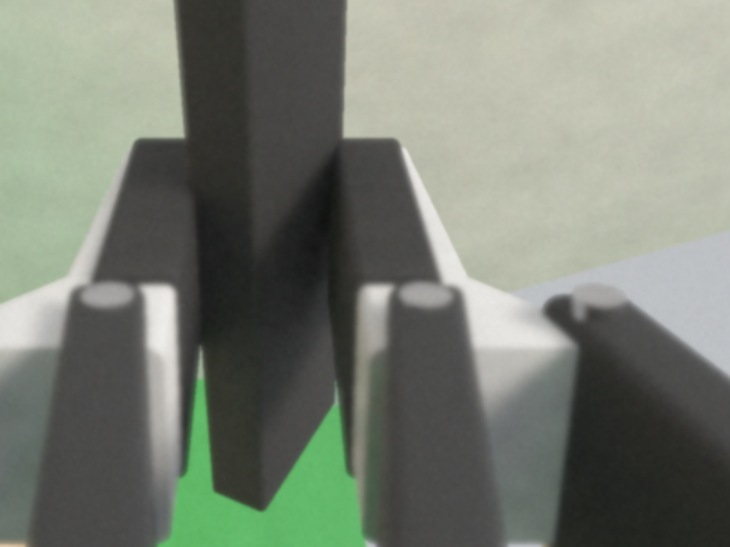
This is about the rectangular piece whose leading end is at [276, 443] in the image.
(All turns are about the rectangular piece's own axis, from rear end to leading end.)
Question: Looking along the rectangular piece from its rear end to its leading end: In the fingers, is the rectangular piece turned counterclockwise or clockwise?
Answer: clockwise
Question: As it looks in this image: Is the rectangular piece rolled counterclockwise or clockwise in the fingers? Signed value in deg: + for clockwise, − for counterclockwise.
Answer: +28.0
